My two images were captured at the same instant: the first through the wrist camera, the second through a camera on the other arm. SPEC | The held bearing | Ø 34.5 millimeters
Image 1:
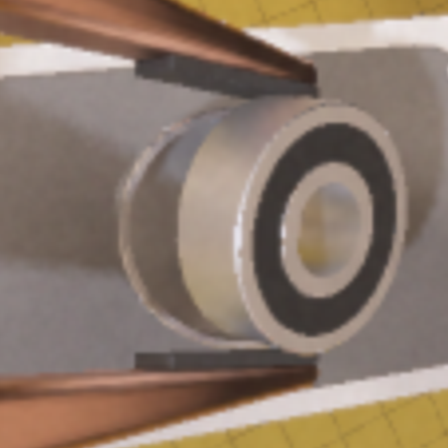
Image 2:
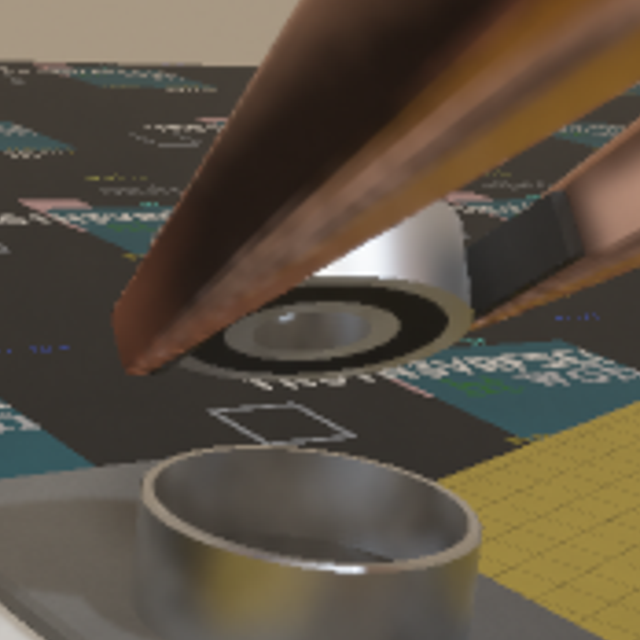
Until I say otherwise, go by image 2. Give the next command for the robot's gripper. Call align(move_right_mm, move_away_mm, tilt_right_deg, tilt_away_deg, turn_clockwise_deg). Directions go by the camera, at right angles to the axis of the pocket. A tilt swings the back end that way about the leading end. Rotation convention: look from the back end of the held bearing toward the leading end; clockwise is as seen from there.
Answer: align(1.8, 1.0, 11, -33, 0)
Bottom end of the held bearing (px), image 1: (271, 218)
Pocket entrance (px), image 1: (244, 229)
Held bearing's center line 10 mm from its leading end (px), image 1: (324, 229)
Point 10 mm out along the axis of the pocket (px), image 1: (257, 231)
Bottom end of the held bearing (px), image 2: (311, 332)
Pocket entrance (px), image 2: (309, 501)
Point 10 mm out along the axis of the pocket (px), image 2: (319, 414)
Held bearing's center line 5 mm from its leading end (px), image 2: (308, 289)
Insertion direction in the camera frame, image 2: [-0.08, 0.98, 0.18]
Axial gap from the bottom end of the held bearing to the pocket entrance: 19.4 mm
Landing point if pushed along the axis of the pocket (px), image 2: (293, 502)
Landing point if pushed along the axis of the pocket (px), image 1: (245, 216)
